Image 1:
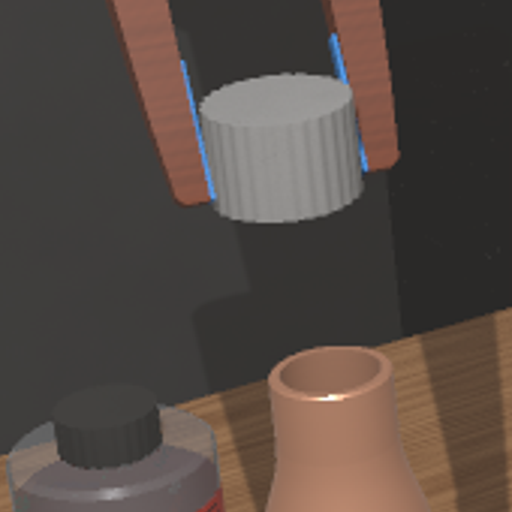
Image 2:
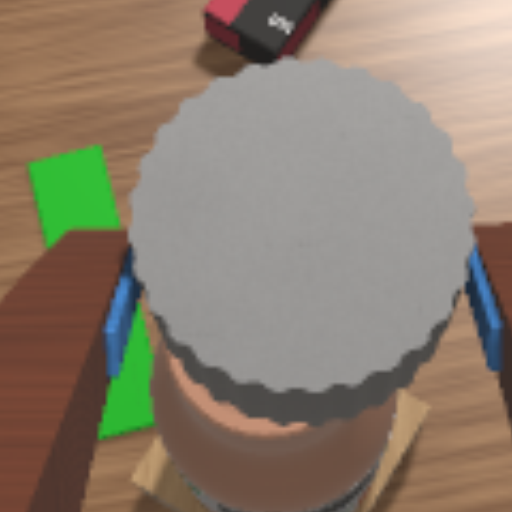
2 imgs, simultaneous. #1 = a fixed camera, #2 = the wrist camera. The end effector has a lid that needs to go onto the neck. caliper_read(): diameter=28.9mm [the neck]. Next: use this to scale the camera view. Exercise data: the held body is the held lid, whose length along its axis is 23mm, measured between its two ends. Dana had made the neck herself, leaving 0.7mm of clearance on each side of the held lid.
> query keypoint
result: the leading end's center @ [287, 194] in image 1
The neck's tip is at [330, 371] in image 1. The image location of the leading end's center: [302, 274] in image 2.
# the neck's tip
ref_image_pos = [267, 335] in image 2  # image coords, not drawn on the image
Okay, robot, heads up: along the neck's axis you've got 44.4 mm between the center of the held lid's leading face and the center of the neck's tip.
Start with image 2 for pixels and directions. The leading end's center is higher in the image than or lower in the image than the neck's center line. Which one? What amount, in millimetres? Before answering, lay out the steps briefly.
Leading end at [302, 274], neck at [267, 335]
Gap along the axis ≈ 44.4 mm
Pushed straight on, it lands at [303, 350]
Its miss has a component of 15.5 px down in the image
Scale that way ≈ 7.08 px/mm
Offset = 15.5 / 7.08 = 2.2 mm
Answer: 2.2 mm lower

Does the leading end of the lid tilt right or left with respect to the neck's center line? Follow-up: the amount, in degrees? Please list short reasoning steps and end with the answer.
Leading end at [302, 274]
20 mm back along its center line: [301, 227]
If it were straight, that would be at [301, 227]
The difference has a component of 0.0 px left
At about 10.04 px/mm, that's 0.0 / 10.04 = 0.0 mm
Its tail end leans asin(0.0 / 20) = 0° that way
Answer: 0°
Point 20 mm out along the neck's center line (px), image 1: [321, 292]
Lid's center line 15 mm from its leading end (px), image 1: [279, 131]
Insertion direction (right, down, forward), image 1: [0.06, 0.92, 0.39]
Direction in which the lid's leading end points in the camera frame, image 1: [0.06, 0.92, 0.39]
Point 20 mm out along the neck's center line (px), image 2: [263, 303]
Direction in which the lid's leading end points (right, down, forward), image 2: [0.00, 0.28, 0.96]
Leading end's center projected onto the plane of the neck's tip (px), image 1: [307, 371]

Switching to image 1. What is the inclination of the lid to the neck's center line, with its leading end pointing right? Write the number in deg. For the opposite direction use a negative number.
0
